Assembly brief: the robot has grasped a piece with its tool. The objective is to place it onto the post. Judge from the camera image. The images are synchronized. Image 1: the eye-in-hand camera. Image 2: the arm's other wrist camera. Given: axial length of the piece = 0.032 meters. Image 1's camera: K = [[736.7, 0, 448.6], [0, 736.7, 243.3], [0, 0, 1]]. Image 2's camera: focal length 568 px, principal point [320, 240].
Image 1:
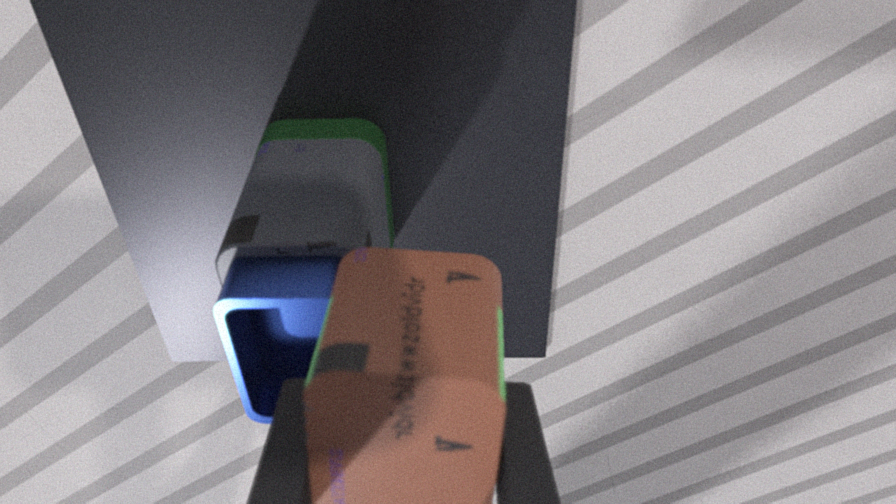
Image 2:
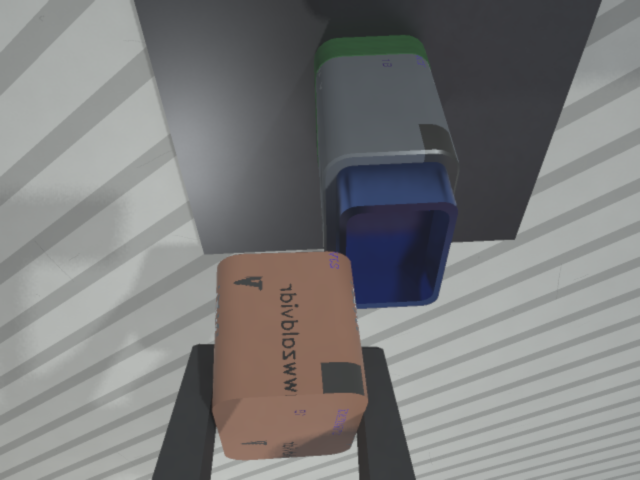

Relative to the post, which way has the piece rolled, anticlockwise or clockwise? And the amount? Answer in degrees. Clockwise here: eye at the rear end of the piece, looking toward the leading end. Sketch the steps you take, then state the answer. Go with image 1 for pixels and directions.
Across its leading end, its midline runs from [341, 335] to [493, 345]
Matched to the post, that would run from [341, 339] to [494, 341]
So it's rolled about 4° clockwise
=> 4° clockwise
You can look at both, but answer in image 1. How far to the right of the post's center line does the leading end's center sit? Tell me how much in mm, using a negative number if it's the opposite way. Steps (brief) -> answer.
Leading end at [417, 340], post at [292, 366]
Gap along the axis ≈ 2.6 mm
Pushed straight on, it lands at [418, 330]
Its miss has a component of 119.3 px to the right
Scale that way ≈ 4.89 px/mm
Offset = 119.3 / 4.89 = 24.4 mm
=> 24.4
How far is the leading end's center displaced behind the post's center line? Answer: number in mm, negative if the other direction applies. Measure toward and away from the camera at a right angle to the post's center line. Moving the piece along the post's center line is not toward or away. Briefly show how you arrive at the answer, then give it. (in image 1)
Image 1: leading end at [417, 340], post at [292, 366]
Image 2: leading end at [283, 300], post at [393, 261]
Let g be the gap along the axis, d the offset away from image 1's camera, and s the offset to the right in image 1
s ≈ 24.4 mm
In image 1 it looks -9.4 mm out along the axis: 0.77 g + 0.64 d - 0.06 s = -9.4
In image 2 it looks 5.4 mm out along the axis: 0.79 g - 0.57 d - 0.23 s = 5.4
Solving: g = 2.7 mm, d = -15.6 mm
=> -15.6
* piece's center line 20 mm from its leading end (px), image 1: [408, 416]
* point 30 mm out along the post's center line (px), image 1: [263, 494]
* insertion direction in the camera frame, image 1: [0.01, -0.64, 0.77]
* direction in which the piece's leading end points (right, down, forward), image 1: [0.04, -0.56, 0.83]
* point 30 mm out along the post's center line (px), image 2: [412, 375]
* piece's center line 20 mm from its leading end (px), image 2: [287, 377]
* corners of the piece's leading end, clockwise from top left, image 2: [214, 253], [353, 249], [336, 336], [228, 341]
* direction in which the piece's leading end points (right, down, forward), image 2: [-0.08, -0.82, 0.57]
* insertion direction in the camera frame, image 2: [-0.04, -0.75, 0.65]
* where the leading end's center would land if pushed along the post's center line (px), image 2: [283, 292]
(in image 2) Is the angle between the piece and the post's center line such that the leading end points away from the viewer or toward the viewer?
toward
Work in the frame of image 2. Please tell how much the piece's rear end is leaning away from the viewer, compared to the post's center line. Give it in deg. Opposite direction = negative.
6
